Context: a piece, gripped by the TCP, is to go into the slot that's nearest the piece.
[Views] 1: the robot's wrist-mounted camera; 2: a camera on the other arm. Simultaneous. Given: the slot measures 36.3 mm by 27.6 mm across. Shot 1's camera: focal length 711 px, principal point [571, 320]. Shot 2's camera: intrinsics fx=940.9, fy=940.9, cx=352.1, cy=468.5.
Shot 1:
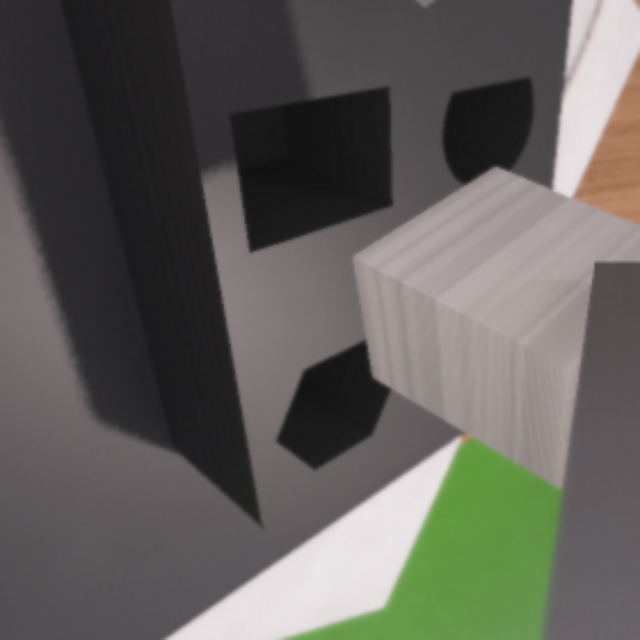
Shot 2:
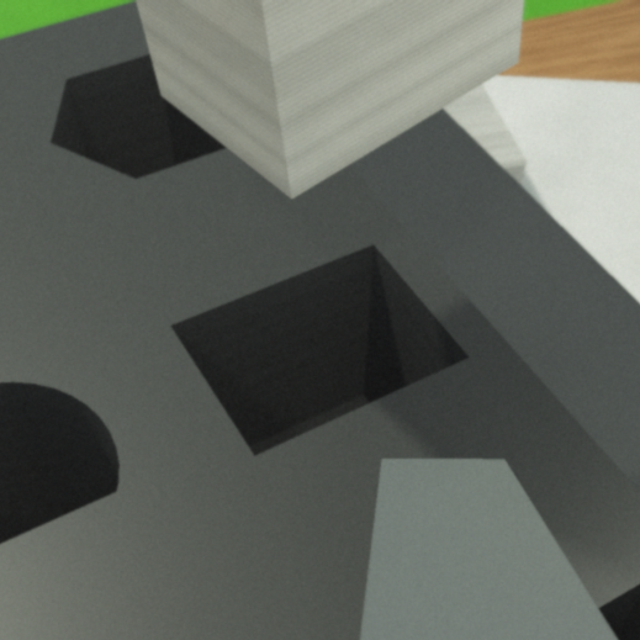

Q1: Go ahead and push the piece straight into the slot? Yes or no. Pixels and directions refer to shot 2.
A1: No. Tilt the piece's tail end 6 degrees to the right, pivoting on its leading end. Turn it 9 degrees clockwise, as seen from its tail end. Move the piece 2.3 mm to the left and 7.9 mm nearer to the camera. Then push it straight in.
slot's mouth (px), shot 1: [322, 166]
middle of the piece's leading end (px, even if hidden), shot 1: [432, 268]
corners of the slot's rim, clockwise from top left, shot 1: [229, 114], [389, 85], [392, 206], [249, 253]
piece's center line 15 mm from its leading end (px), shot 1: [499, 301]
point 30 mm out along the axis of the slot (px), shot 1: [425, 214]
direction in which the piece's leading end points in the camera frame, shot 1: [-0.83, -0.41, 0.37]
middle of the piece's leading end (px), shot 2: [339, 84]
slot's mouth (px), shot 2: [319, 341]
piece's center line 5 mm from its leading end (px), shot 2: [336, 46]
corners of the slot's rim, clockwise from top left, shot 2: [170, 325], [373, 244], [469, 357], [254, 456]
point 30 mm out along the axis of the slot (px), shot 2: [319, 181]
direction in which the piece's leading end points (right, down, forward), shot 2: [0.07, 0.55, 0.83]
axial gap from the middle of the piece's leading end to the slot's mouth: 38.2 mm
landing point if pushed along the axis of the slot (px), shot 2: [334, 302]
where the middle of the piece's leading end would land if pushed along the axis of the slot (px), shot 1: [299, 199]
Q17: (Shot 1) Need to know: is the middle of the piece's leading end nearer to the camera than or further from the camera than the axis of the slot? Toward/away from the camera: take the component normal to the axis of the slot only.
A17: nearer
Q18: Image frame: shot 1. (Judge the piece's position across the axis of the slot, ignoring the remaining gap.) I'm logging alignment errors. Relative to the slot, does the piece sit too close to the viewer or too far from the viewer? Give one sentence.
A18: It sits too close to the viewer.
